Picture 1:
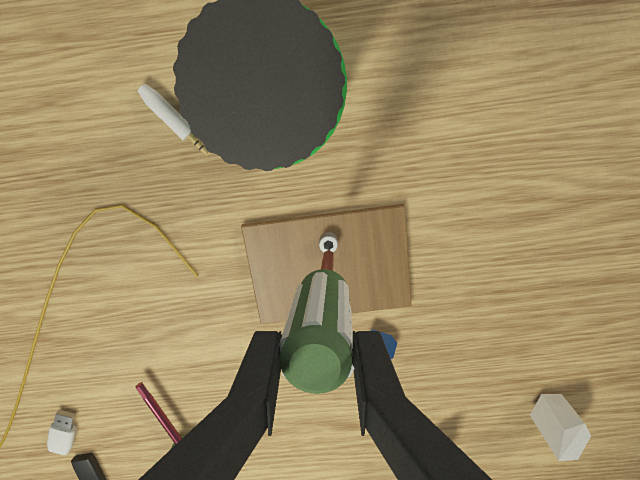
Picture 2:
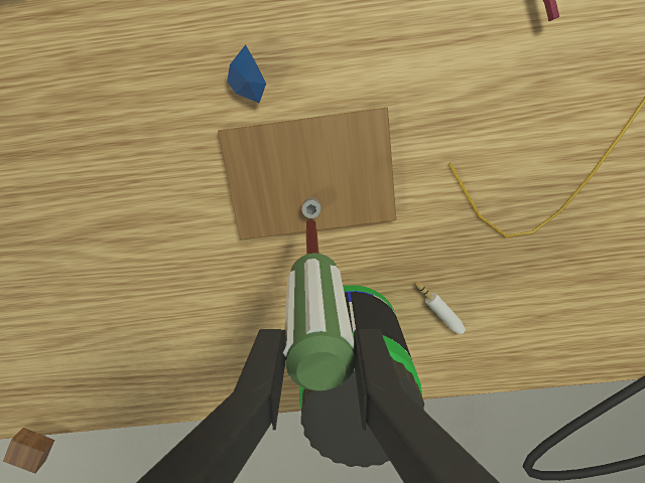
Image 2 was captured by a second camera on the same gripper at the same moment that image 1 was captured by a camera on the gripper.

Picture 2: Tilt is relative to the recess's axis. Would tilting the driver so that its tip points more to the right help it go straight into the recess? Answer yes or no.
yes

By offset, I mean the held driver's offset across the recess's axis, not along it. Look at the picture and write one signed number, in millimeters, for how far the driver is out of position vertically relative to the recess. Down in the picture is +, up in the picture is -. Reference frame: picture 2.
+2.5 mm

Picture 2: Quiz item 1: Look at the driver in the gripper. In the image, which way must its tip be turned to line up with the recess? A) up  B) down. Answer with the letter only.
B
